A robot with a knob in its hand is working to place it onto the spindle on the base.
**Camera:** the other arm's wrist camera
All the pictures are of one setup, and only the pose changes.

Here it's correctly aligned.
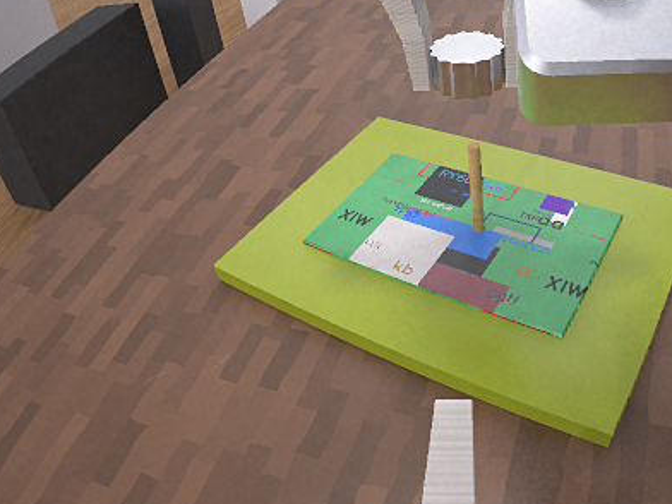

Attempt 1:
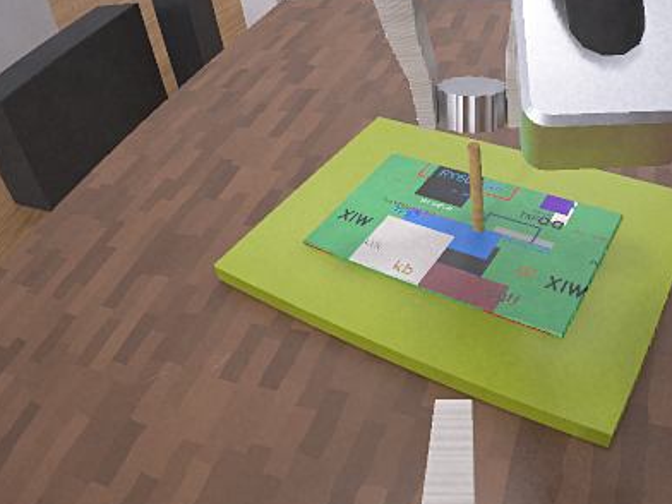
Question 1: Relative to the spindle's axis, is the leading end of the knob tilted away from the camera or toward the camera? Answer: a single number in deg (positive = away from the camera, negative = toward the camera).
-12

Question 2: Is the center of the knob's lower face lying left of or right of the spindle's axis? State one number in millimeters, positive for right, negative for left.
0

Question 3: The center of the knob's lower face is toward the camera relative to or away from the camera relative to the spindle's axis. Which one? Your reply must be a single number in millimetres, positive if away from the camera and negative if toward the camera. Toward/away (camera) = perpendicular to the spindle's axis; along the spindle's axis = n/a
0

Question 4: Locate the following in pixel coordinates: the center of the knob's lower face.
(472, 120)

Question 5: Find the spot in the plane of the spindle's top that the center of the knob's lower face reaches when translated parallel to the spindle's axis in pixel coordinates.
(473, 145)

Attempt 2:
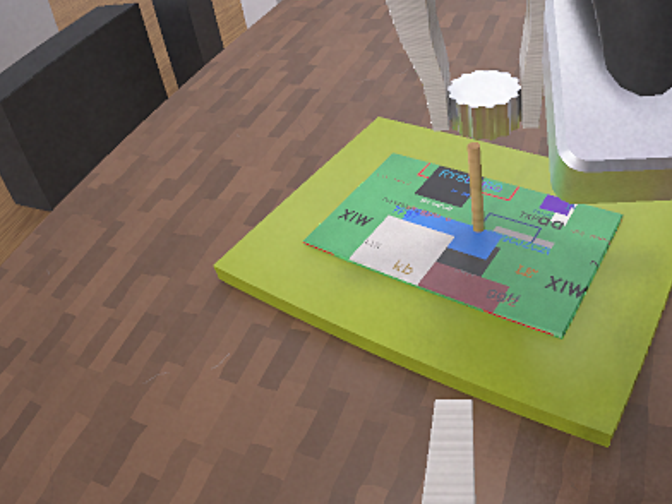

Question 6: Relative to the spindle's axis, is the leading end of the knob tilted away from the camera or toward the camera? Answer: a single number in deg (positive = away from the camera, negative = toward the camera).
2

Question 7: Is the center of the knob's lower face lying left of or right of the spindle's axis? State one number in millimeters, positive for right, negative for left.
6

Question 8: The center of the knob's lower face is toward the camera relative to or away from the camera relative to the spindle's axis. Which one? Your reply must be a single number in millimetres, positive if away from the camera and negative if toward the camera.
-3

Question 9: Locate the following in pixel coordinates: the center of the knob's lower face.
(486, 119)

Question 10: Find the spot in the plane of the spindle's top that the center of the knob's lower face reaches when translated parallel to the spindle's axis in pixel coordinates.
(487, 148)

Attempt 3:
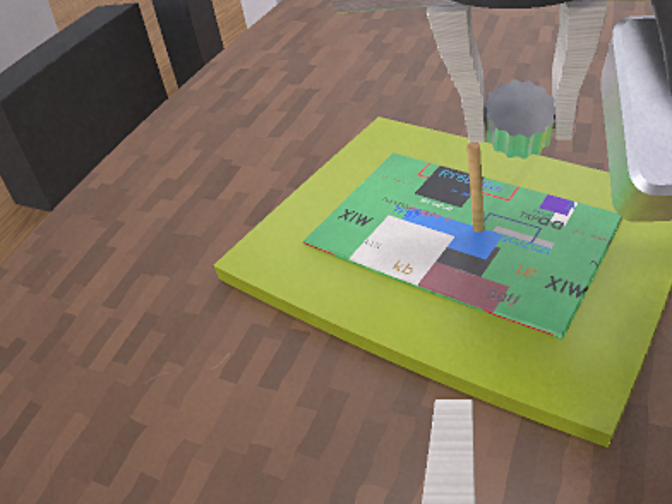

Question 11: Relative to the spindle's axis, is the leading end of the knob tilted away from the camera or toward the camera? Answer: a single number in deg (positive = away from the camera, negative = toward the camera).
21

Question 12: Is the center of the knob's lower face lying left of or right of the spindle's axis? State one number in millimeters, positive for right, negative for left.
18

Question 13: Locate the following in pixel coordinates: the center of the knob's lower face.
(518, 129)

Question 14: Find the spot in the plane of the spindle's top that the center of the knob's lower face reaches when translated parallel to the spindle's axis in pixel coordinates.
(518, 142)

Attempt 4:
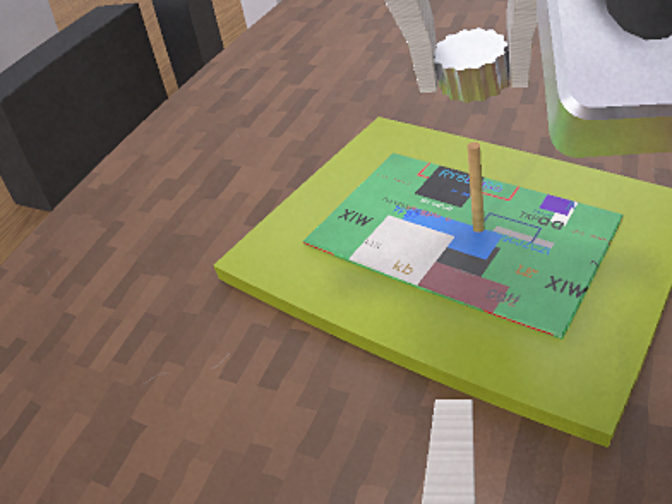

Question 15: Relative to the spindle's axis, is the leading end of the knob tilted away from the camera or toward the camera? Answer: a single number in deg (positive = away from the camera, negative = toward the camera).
6

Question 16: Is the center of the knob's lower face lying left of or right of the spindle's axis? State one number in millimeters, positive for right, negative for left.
3

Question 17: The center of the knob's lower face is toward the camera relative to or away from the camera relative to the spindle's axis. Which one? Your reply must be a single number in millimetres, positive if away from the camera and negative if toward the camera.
0

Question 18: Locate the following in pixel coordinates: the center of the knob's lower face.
(475, 80)

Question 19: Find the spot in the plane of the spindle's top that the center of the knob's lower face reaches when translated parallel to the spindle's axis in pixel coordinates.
(479, 145)

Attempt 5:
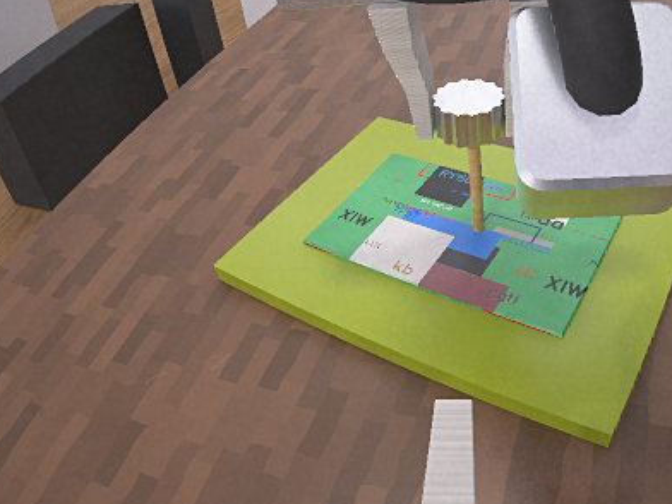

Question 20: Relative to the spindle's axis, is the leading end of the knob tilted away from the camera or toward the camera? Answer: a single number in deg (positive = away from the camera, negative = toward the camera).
0

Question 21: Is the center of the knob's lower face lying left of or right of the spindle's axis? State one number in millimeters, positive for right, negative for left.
-1

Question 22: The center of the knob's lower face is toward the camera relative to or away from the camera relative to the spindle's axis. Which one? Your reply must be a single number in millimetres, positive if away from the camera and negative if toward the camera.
-2

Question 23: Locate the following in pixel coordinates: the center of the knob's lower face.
(470, 128)

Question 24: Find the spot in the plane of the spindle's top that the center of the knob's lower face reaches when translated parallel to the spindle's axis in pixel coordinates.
(471, 148)

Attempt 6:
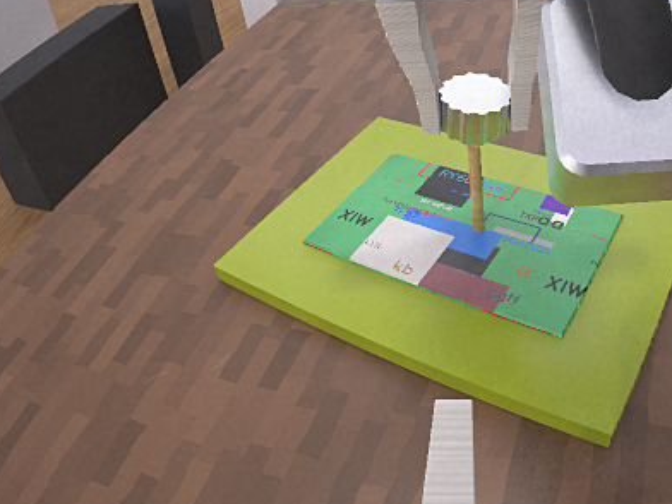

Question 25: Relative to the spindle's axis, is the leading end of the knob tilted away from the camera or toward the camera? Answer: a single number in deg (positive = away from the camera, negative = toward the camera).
5

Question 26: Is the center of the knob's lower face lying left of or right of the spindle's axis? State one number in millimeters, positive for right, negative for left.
1

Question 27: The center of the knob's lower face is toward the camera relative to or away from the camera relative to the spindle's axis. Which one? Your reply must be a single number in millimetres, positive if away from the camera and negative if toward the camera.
-1

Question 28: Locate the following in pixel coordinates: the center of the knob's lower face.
(474, 123)

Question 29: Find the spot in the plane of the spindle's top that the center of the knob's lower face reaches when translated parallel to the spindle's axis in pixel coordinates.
(475, 147)

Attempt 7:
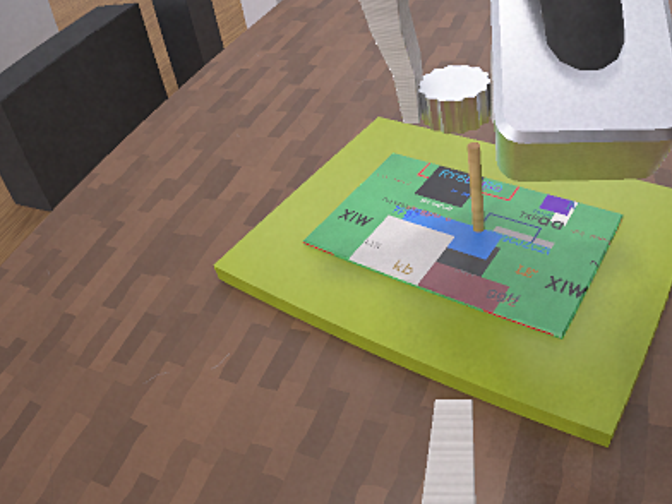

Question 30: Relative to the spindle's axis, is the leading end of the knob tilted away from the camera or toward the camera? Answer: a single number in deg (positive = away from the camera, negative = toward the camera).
1

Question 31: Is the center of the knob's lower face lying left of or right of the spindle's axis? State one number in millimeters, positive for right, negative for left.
-5

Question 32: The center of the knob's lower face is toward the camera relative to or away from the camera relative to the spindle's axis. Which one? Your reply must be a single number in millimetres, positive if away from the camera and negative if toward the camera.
1

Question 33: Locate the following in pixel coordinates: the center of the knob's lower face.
(457, 114)

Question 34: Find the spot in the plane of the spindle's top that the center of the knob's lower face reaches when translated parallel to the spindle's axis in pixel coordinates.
(460, 145)
